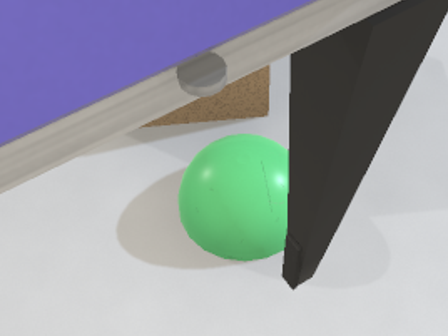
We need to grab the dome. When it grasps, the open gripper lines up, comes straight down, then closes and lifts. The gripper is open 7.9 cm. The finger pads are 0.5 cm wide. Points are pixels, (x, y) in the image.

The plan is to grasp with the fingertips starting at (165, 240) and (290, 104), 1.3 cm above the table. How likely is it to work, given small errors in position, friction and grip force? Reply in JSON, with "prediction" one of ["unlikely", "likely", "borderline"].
{"prediction": "borderline"}
